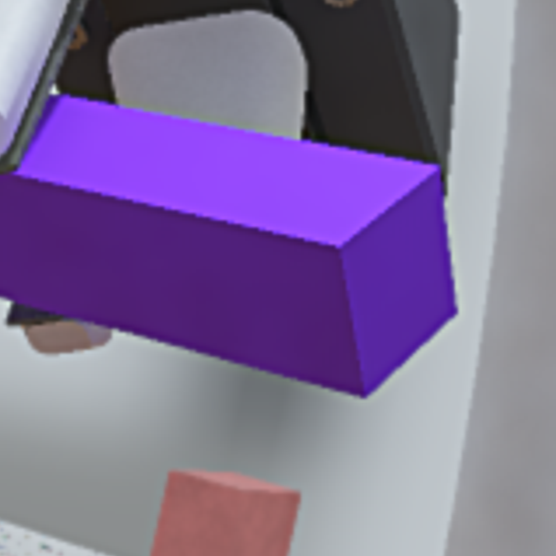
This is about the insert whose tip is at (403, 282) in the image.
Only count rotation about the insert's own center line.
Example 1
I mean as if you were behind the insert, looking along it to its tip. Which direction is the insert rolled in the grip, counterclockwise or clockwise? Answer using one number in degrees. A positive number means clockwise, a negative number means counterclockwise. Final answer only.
-12
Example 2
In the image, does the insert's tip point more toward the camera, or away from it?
Toward
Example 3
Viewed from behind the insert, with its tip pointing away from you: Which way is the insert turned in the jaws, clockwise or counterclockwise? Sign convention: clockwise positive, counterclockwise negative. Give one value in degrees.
-12
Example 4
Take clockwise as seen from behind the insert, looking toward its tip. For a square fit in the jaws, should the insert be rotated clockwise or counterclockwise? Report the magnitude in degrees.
12° clockwise
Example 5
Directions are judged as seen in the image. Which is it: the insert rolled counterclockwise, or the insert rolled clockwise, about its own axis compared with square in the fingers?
Clockwise
